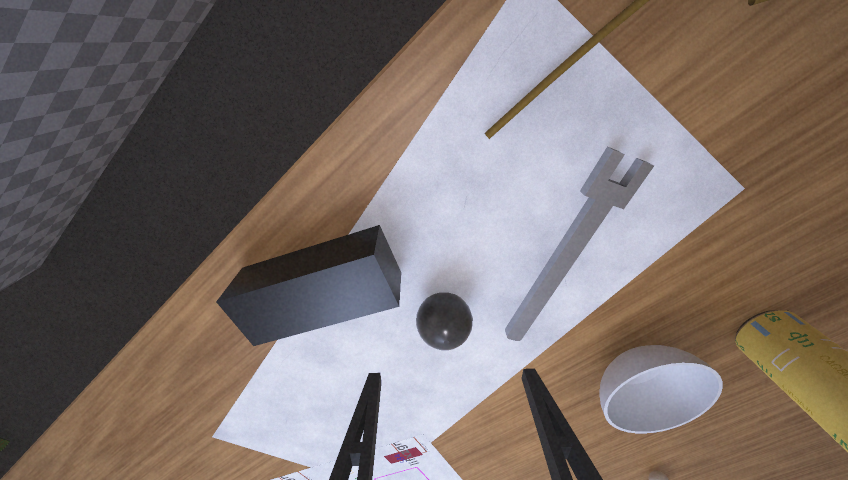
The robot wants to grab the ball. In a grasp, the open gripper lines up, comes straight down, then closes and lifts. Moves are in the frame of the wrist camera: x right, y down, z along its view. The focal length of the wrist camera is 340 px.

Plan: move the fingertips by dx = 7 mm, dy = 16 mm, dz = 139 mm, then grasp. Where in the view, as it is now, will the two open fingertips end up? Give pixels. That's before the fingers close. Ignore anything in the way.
(410, 327) and (481, 325)

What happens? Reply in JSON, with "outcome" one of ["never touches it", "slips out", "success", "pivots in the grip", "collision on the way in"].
{"outcome": "success"}
